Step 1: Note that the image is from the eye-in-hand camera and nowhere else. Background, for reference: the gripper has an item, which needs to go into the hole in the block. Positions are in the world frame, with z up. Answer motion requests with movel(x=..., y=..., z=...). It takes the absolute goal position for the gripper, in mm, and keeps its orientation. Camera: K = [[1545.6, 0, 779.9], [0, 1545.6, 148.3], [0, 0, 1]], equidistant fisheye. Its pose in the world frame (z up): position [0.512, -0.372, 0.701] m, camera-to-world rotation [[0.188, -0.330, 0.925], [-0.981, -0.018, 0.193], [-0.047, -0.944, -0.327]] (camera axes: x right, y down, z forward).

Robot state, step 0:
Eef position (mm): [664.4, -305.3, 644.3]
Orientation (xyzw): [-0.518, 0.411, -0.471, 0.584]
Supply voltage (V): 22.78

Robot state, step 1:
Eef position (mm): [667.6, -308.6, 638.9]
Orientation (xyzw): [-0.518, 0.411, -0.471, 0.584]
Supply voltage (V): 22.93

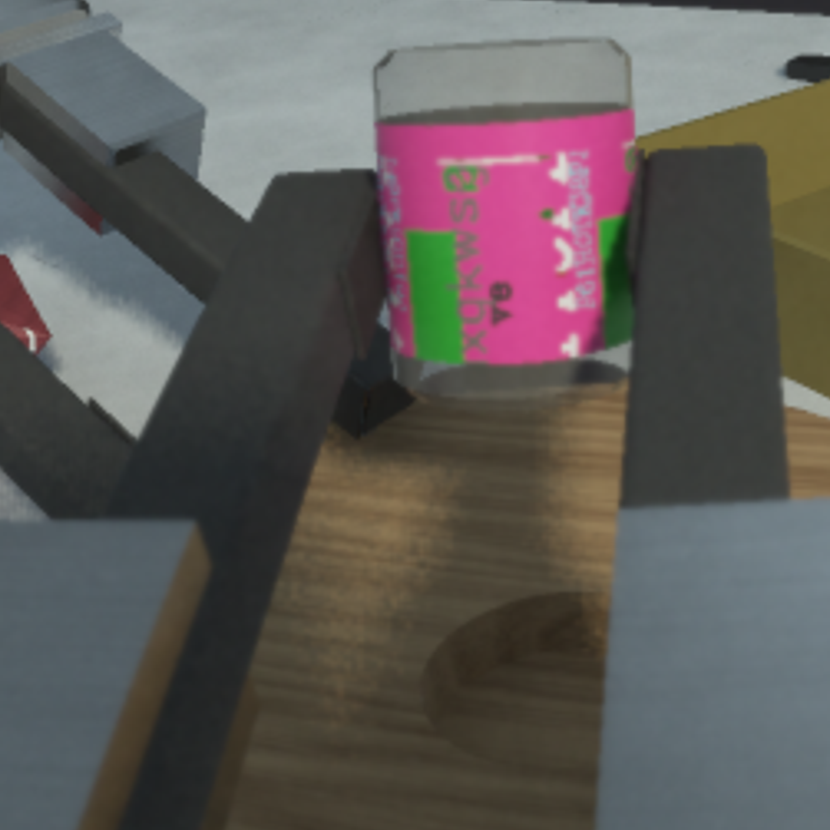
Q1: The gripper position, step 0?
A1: [664.4, -305.3, 644.3]

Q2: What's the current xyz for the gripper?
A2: [667.6, -308.6, 638.9]

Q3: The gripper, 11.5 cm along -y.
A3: movel(x=667.6, y=-423.6, z=638.9)

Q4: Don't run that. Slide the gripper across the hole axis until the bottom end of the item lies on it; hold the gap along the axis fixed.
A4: movel(x=666.1, y=-309.1, z=638.9)
